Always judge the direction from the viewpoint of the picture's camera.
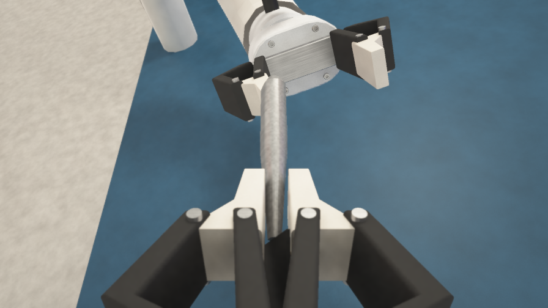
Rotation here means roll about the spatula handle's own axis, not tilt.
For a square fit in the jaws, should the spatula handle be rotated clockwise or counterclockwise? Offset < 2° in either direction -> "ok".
Counterclockwise
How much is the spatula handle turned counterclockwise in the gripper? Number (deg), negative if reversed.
-19.1
